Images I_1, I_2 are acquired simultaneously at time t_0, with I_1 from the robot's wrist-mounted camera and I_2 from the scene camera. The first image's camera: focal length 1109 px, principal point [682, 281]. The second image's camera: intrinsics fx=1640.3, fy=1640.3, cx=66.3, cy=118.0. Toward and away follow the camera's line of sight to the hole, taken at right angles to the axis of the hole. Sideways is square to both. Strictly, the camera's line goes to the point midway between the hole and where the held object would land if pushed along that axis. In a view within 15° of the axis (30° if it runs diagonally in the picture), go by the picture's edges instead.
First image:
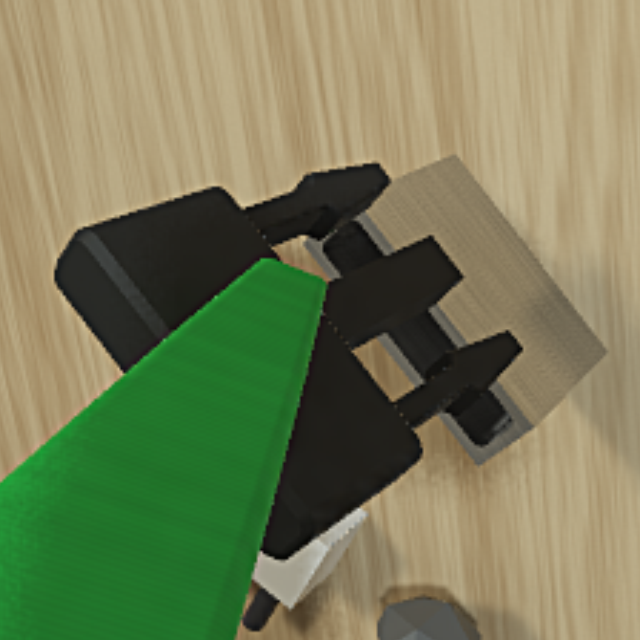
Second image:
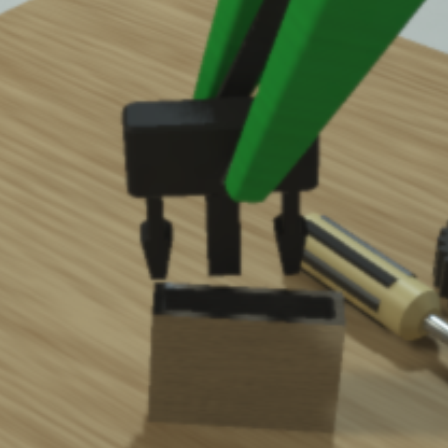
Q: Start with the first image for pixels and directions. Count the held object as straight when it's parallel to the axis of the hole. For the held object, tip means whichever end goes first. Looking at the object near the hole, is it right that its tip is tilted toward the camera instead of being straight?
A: Yes
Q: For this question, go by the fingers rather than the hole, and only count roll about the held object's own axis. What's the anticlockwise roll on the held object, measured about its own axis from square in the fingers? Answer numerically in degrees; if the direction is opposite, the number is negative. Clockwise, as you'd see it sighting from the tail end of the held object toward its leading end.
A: -18
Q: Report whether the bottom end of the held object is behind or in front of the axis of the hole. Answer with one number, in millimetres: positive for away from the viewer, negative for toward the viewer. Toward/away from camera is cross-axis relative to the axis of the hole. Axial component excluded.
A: -10
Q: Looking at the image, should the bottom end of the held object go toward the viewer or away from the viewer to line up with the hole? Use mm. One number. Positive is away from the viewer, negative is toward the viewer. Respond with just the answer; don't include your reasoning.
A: +10
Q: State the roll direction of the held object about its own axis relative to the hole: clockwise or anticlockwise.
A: anticlockwise
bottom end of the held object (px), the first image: [436, 269]
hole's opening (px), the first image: [417, 335]
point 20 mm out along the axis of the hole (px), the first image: [335, 390]
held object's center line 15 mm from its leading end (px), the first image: [361, 306]
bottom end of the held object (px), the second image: [224, 266]
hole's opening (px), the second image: [248, 303]
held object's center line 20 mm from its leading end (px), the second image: [222, 197]
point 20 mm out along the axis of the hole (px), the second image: [253, 225]
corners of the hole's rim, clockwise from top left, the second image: [162, 287], [334, 296], [336, 319], [161, 310]
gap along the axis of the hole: 2 mm
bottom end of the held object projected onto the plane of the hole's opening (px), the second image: [223, 273]
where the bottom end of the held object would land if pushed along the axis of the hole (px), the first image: [442, 265]
